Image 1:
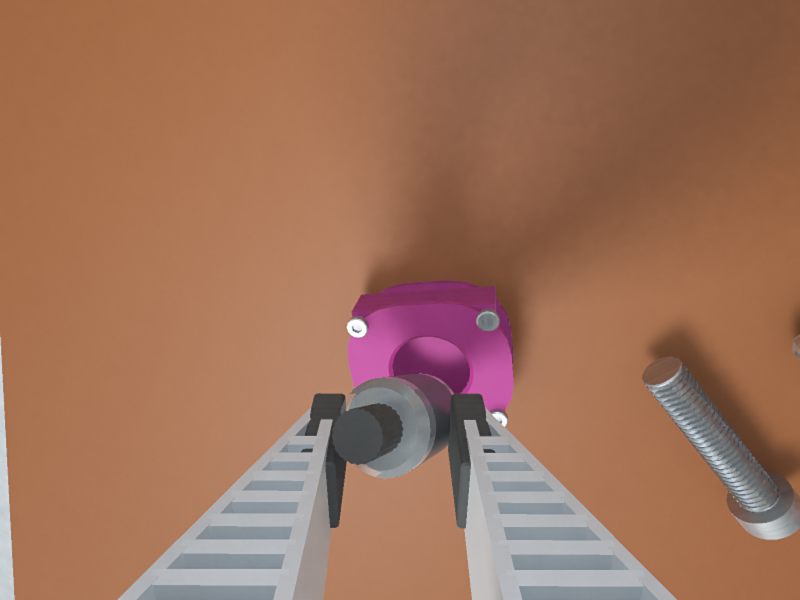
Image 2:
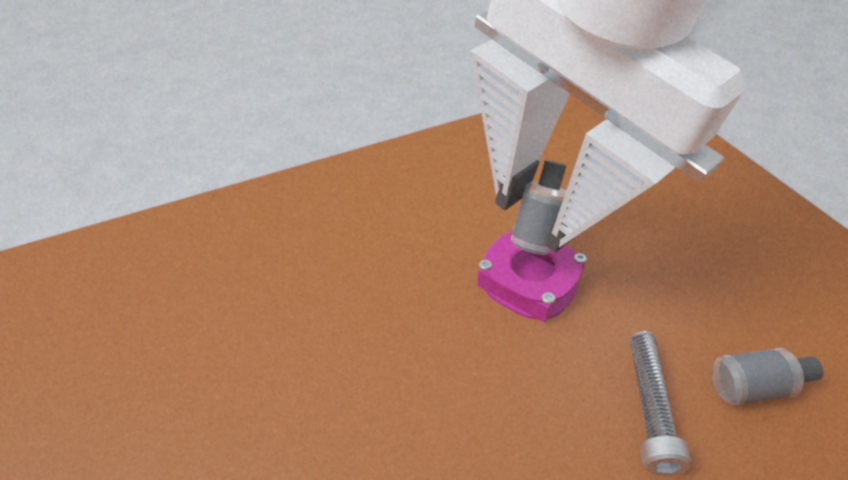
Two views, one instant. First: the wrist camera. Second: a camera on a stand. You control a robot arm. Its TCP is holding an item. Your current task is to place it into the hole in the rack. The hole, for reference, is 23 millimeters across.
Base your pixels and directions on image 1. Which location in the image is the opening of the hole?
[430, 372]

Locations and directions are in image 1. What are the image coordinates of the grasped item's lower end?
[422, 413]

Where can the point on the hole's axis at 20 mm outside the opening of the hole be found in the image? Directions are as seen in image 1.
[420, 415]

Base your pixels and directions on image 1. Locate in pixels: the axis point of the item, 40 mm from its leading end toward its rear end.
[365, 433]

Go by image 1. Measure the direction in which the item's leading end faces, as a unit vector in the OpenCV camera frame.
[0.34, 0.10, 0.94]

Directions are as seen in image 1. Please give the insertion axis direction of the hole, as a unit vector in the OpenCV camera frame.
[0.18, -0.44, 0.88]

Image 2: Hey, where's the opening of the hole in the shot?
[533, 263]

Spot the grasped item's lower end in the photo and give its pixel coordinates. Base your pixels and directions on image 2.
[531, 248]

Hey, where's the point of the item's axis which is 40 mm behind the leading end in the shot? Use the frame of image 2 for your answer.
[553, 170]

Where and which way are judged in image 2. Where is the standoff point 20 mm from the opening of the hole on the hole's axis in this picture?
[537, 236]

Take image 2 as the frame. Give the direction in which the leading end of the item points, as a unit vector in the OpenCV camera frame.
[-0.23, 0.94, 0.26]

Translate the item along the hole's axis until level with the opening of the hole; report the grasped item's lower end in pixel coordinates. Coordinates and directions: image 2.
[528, 267]

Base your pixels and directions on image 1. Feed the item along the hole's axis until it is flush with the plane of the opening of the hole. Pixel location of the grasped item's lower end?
[429, 383]

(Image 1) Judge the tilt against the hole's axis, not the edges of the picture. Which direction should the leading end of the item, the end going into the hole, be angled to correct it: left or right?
left

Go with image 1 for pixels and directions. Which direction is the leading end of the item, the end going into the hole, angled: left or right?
right

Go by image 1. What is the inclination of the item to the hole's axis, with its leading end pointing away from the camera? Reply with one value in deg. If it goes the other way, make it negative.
29.2

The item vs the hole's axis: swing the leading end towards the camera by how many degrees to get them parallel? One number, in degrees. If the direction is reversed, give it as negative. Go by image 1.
29.2

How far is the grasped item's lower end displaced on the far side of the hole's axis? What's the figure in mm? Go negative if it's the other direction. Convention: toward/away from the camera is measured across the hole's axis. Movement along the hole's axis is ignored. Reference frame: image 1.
4.0

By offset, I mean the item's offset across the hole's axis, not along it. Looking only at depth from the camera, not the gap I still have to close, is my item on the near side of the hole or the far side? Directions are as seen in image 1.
It's on the far side.

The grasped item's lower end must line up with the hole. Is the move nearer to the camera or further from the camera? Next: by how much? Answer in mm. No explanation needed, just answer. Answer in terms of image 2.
Further, 3.3 mm

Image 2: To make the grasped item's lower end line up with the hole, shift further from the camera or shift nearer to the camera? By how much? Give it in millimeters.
Further, 3.3 mm
